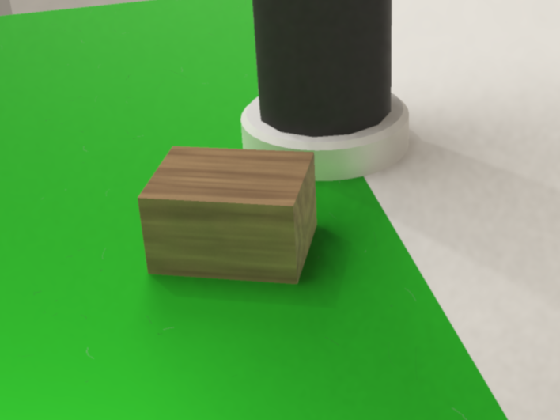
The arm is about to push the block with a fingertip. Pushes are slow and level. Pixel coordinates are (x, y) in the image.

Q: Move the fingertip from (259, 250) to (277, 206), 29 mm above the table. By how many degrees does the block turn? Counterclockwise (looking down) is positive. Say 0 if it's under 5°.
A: 23

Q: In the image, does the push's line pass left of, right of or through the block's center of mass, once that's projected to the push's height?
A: Right of it

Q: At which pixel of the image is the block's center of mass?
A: (232, 212)
